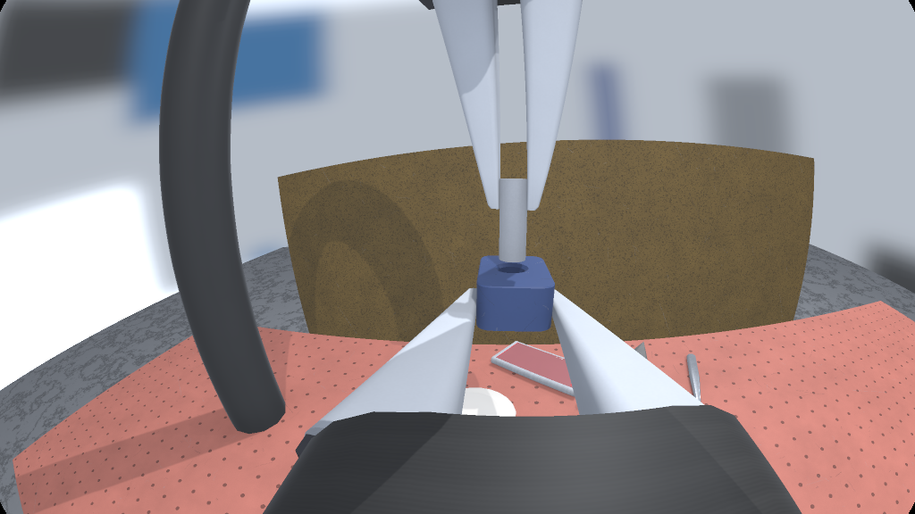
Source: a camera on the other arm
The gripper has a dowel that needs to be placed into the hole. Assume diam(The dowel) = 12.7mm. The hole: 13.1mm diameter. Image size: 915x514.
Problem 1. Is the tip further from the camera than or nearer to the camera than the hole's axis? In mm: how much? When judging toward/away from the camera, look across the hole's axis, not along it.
Further, 2.3 mm
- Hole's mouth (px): (511, 267)
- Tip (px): (512, 258)
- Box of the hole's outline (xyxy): [497, 263, 525, 272]
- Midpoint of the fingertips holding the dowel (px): (513, 209)
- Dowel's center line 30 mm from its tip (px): (513, 195)
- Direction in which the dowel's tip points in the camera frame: [0.02, 0.96, 0.27]
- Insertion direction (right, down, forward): [0.02, 0.96, 0.27]
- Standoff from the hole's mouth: 3.8 mm
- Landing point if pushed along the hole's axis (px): (511, 266)
